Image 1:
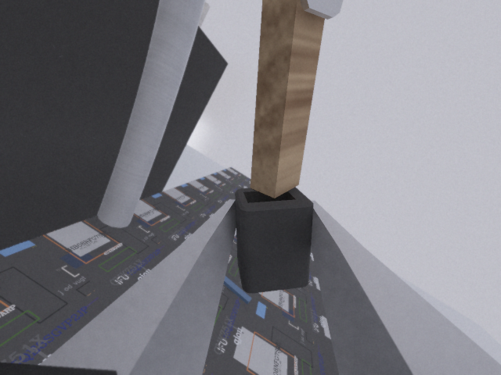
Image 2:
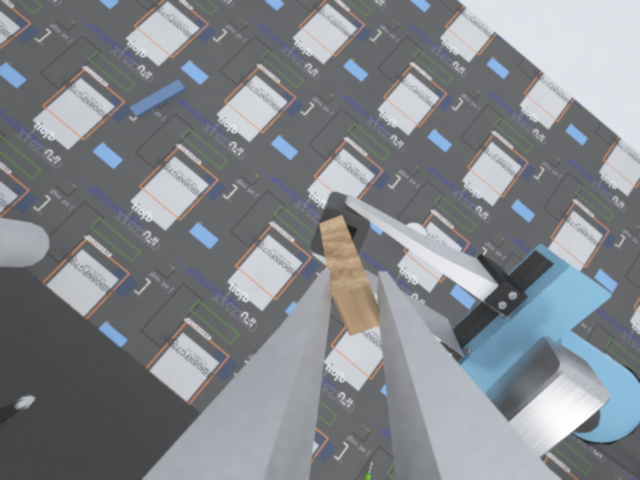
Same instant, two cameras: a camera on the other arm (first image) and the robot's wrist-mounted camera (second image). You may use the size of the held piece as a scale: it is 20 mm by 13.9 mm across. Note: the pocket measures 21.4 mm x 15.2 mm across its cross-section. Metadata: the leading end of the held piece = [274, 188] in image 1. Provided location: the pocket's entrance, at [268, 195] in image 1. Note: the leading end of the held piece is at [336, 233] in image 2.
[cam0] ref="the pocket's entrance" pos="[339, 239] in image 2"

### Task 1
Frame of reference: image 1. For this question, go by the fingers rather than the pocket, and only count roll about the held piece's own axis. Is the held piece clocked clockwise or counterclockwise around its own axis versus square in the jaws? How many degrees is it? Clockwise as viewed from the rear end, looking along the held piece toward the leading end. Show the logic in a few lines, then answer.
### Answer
Across its leading end, its midline runs from [264, 184] to [285, 192]
Square in the fingers, that would run from [267, 183] to [282, 193]
So it's rolled about 20° counterclockwise
Answer: Counterclockwise, 20 degrees
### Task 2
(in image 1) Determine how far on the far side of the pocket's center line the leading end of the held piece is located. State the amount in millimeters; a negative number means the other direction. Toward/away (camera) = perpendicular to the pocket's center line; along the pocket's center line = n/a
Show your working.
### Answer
Image 1: leading end at [274, 188], pocket at [268, 195]
Image 2: leading end at [336, 233], pocket at [339, 239]
Let g be the gap along the axis, d the offset away from image 1's camera, and s the offset to the right in image 1
s ≈ 3.0 mm
In image 1 it looks 3.6 mm out along the axis: 0.94 g + 0.33 d = 3.6
In image 2 it looks -2.0 mm across the axis (right is positive): -0.9 d + 0.43 s = -2.0
Solving: g = 2.5 mm, d = 3.7 mm
Answer: 3.7
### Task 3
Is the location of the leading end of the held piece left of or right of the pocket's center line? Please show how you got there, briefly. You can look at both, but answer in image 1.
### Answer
Leading end at [274, 188], pocket at [268, 195]
Gap along the axis ≈ 2.5 mm
Pushed straight in, it lands at [274, 193]
Its miss has a component of 6.5 px right
Scale that way ≈ 2.14 px/mm
Offset = 6.5 / 2.14 = 3.0 mm
Answer: Right
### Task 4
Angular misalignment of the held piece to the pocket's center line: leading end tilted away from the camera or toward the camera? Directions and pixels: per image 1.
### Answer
Away
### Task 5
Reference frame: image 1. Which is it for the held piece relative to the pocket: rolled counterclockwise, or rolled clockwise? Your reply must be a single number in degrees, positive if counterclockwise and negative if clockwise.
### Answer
41
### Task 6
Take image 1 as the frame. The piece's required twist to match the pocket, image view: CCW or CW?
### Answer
CW
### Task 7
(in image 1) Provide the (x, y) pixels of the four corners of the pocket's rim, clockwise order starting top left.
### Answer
[243, 192], [286, 189], [295, 199], [247, 202]
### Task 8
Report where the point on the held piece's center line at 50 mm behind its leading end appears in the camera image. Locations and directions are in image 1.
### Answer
[287, 72]
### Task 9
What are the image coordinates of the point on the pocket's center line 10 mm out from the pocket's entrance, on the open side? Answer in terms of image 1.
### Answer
[268, 174]
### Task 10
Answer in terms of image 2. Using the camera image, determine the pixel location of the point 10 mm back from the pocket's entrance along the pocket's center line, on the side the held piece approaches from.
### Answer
[338, 245]
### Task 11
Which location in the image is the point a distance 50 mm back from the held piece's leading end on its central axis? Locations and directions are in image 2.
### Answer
[347, 272]
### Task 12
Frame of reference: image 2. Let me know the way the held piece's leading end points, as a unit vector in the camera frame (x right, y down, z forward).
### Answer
[-0.05, -0.36, 0.93]
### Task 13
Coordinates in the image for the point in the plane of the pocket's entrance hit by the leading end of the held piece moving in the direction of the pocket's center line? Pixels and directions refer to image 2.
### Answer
[336, 232]
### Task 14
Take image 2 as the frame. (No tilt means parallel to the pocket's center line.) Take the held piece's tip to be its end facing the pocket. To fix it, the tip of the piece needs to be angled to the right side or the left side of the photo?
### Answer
It needs to be angled to the right side.
